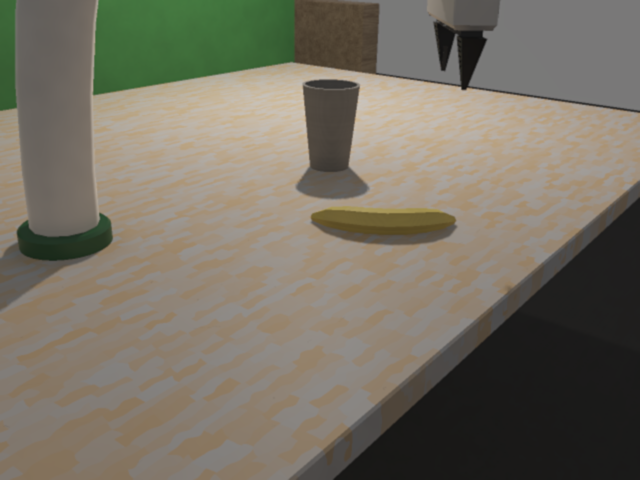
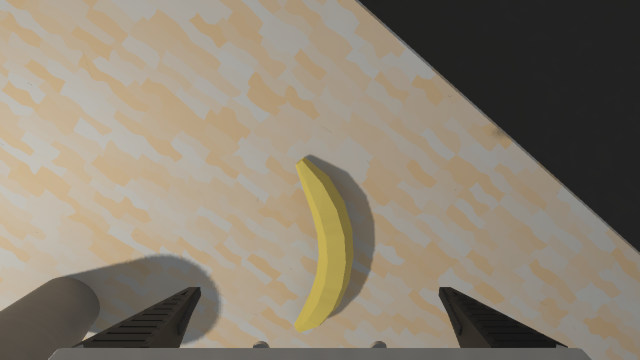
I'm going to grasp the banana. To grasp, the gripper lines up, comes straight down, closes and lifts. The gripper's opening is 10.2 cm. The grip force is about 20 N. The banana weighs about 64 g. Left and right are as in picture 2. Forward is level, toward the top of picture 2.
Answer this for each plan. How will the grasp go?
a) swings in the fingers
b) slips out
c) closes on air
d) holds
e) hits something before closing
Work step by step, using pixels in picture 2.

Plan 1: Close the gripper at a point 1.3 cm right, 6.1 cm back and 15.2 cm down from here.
Open fingertips: (274, 254) and (395, 254)
Their height above the table: 0.9 cm
Way in: clear.
The fingers overlap it by 1.6 cm from their tips.
Width at the pads: 2.8 cm
Once gripped, the pads press on it head-on.
Weight: about 64 g
Center of mass: (327, 254), 0.8 cm horizontally from the middle of where it's gripped
The pads can hold that.
Answer: d
